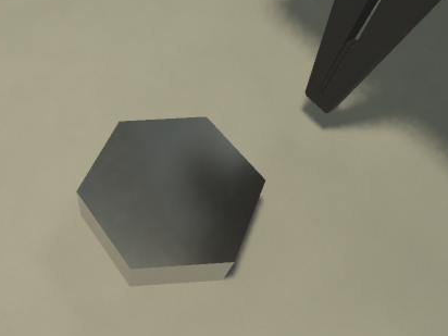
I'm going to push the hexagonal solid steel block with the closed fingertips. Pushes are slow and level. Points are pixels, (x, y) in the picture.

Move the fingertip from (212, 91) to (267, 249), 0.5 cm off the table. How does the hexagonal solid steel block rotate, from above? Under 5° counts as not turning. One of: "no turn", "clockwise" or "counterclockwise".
clockwise
